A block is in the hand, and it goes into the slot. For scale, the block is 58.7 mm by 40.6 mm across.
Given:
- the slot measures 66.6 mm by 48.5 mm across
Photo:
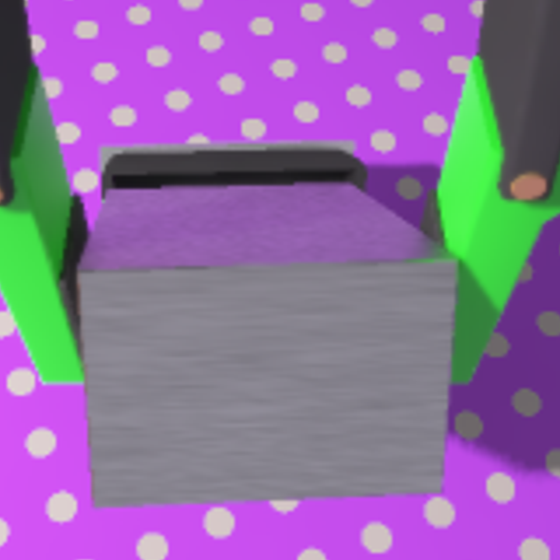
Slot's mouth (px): (235,258)
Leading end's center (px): (230,267)
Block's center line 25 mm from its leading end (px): (239,294)
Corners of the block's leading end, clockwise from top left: (107,189), (349,182), (344,340), (116,348)
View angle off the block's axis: 14°
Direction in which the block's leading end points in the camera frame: [-0.05, -0.30, 0.95]
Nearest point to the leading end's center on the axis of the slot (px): (245,283)
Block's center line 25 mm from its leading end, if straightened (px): (239,294)
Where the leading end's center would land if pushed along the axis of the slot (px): (222,244)

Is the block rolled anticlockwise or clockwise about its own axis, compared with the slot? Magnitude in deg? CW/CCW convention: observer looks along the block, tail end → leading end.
0°

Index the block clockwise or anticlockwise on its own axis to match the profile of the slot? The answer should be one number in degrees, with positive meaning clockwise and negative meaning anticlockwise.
0

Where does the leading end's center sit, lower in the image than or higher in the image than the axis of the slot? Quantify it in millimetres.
4.2 mm higher

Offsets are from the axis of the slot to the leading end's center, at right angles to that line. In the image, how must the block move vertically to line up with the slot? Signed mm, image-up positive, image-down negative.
-4.2 mm
